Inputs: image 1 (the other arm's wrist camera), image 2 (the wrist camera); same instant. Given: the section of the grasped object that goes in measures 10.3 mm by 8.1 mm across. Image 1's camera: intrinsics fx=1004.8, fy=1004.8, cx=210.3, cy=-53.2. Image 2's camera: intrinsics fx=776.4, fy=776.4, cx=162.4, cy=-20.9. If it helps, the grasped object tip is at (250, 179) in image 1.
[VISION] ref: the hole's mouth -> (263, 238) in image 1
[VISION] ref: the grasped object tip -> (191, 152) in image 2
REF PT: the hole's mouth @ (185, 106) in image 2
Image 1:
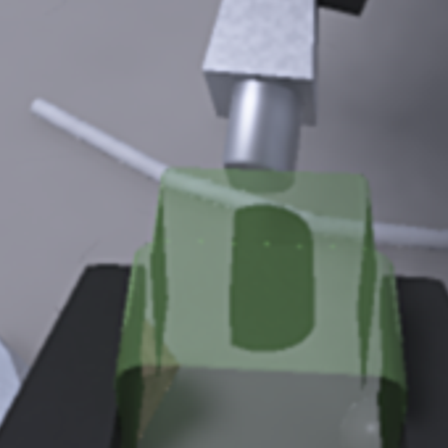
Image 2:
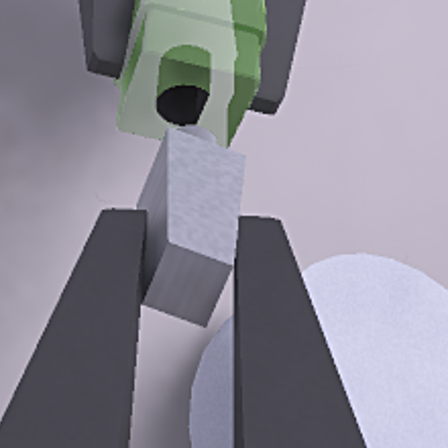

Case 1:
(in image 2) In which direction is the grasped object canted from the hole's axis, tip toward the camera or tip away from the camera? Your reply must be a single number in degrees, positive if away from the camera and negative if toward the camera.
+26

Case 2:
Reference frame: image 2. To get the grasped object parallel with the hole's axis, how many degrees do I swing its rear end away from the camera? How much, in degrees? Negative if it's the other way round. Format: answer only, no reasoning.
+26

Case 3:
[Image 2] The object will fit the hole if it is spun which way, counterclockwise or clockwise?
counterclockwise
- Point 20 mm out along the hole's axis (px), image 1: (266, 113)
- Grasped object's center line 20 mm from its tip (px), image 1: (271, 28)
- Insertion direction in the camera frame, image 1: [-0.06, 0.54, -0.84]
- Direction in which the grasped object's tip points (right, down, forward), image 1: [-0.15, 0.84, -0.52]
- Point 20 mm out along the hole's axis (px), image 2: (180, 200)
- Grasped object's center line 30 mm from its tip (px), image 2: (188, 249)
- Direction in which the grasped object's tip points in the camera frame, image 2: [0.05, -0.21, 0.98]
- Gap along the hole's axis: 9.4 mm
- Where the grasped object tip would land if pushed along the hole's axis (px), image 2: (193, 110)
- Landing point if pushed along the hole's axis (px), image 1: (248, 242)

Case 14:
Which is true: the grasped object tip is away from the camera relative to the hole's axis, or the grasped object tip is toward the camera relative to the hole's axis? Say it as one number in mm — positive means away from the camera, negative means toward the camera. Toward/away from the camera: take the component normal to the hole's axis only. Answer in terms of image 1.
+0.7

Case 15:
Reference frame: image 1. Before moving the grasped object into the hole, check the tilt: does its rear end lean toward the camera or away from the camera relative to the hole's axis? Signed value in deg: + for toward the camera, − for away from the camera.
+25

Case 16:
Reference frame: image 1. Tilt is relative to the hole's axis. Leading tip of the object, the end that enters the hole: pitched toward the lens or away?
Away
